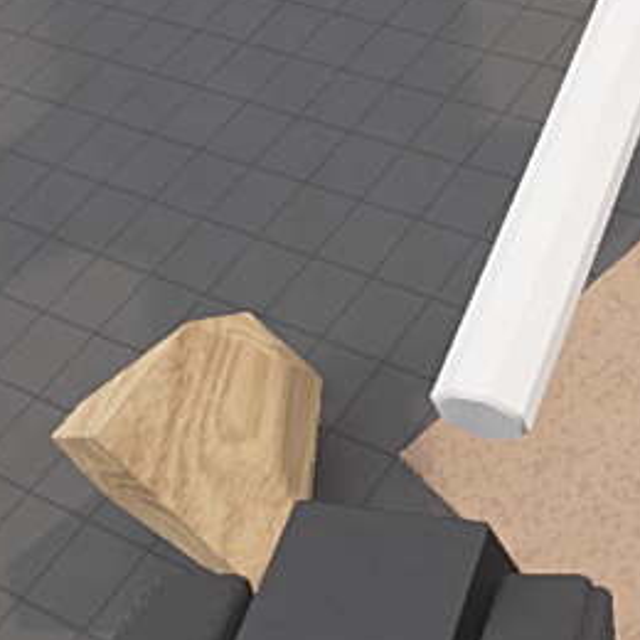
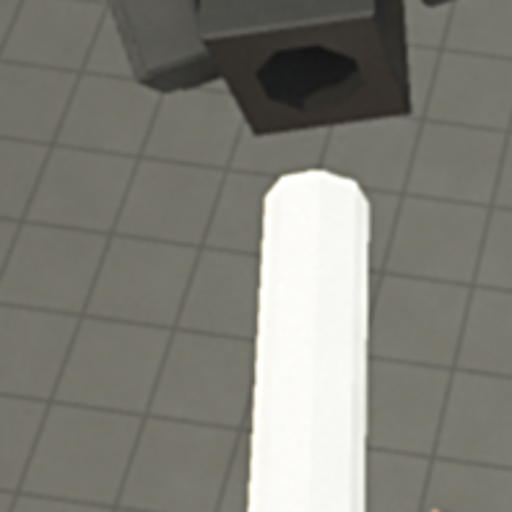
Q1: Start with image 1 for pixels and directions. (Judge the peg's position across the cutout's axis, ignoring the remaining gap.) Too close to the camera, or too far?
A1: Too far.
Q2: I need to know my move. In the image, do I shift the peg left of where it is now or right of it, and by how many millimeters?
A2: Left of it, 0.6 mm
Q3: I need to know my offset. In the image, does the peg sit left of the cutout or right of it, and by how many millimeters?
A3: Right of it, 0.6 mm
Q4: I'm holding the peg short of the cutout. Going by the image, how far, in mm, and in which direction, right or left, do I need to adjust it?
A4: 0.6 mm, left
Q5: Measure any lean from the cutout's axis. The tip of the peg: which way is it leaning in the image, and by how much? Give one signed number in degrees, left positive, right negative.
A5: 2°
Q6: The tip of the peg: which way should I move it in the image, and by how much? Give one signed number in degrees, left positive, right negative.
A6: -2°
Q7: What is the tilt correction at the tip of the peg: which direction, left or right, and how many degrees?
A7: Right, 2°
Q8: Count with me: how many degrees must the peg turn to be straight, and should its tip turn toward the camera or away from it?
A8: 2 degrees, toward the camera.
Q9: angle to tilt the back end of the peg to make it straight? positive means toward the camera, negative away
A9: -2°
